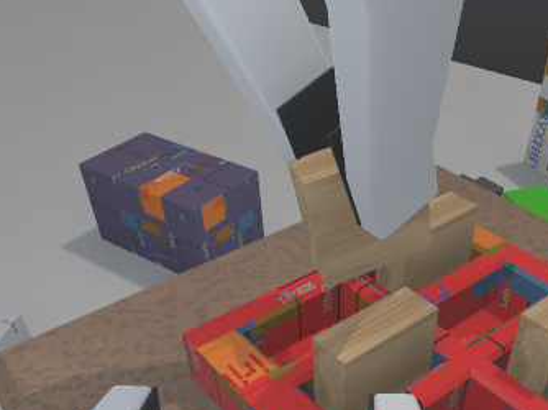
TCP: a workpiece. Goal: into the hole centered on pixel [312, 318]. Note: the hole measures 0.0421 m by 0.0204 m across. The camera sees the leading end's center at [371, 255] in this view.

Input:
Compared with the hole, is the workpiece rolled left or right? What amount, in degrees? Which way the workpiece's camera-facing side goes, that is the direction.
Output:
Left, 18.8 degrees
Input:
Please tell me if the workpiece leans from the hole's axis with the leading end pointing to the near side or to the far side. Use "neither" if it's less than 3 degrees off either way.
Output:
Far side
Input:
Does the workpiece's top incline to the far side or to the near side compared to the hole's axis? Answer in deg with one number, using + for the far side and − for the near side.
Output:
-4.4
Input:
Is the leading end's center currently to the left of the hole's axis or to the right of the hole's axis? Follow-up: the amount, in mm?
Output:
Right, 19 mm
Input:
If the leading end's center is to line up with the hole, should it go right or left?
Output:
Left
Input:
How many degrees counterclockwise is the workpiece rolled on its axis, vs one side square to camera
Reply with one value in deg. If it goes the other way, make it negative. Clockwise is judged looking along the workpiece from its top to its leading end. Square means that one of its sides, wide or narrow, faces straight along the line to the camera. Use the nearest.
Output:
17.7
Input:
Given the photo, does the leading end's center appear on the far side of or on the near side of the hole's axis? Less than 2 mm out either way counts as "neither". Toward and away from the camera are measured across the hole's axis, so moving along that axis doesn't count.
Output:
Far side
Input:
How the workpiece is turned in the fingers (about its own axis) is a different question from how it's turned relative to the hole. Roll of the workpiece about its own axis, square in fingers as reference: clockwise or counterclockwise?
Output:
Clockwise
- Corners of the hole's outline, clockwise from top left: [241, 330], [342, 279], [381, 307], [278, 365]
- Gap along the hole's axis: 18 mm
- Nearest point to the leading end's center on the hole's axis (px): [311, 272]
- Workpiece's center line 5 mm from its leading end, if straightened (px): [372, 242]
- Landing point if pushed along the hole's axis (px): [369, 301]
